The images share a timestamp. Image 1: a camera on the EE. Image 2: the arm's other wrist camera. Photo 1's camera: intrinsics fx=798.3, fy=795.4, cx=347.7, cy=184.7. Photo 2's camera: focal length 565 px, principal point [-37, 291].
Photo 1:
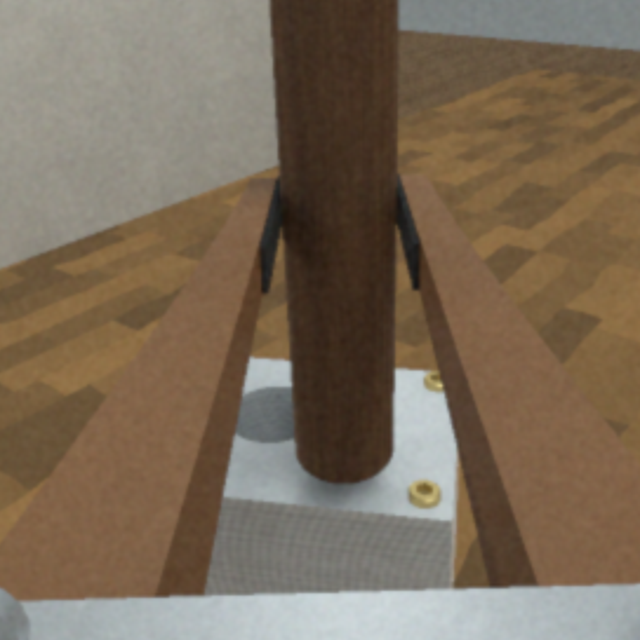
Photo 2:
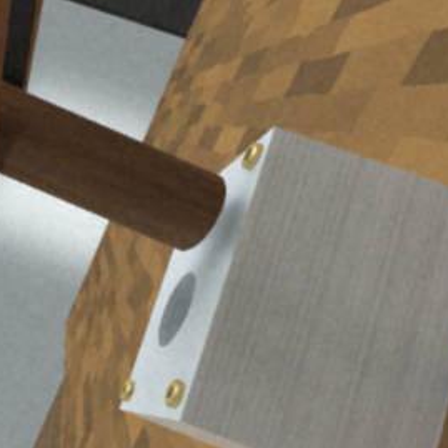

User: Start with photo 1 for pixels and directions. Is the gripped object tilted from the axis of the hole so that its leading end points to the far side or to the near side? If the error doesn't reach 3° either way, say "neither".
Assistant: Far side
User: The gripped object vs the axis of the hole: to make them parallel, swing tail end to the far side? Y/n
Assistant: Yes
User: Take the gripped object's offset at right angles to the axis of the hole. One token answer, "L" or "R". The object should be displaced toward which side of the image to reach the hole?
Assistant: L
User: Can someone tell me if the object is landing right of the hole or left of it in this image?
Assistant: It's landing right of it.
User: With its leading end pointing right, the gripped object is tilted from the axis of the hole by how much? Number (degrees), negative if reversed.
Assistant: 0
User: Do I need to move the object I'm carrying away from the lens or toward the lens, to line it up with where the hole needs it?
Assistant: I need to move it away from the lens.
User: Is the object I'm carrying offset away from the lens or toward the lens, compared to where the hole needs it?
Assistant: It's offset toward the lens.
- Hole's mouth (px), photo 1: [274, 413]
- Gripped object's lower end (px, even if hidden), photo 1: [344, 451]
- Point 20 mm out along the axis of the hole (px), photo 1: [269, 334]
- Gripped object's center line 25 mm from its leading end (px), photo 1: [342, 347]
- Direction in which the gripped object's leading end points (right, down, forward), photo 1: [0.02, 0.90, 0.43]
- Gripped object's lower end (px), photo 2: [204, 215]
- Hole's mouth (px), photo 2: [175, 309]
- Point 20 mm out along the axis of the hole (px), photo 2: [104, 282]
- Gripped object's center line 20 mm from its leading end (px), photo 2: [127, 182]
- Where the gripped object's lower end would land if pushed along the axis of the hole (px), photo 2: [227, 224]
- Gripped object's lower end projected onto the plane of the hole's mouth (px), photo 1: [345, 475]
